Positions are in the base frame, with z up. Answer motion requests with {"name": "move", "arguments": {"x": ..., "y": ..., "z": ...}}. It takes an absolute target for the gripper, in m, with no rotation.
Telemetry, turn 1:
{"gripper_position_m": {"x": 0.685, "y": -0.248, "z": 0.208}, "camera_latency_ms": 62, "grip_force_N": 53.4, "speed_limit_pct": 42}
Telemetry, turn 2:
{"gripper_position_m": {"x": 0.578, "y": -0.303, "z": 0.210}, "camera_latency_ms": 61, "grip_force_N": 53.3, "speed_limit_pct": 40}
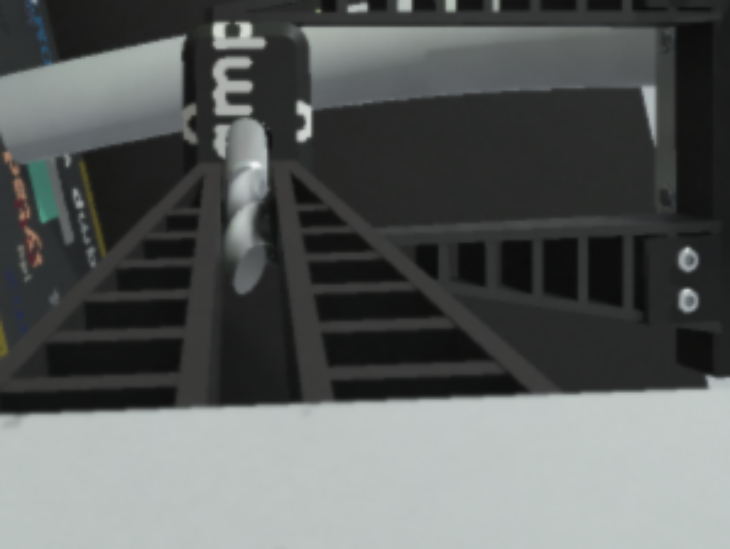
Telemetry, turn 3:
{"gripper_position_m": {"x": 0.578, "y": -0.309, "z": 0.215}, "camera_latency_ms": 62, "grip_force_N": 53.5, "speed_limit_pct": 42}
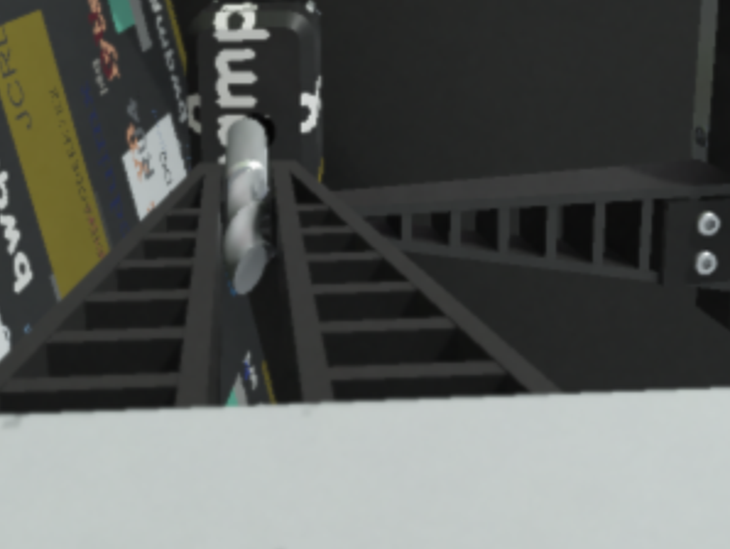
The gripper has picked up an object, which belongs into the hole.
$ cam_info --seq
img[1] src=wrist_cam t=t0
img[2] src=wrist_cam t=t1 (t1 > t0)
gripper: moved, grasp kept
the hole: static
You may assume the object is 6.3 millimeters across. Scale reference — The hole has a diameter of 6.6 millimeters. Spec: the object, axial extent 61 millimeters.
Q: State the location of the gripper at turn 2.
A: {"x": 0.578, "y": -0.303, "z": 0.210}
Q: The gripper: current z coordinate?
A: 0.215
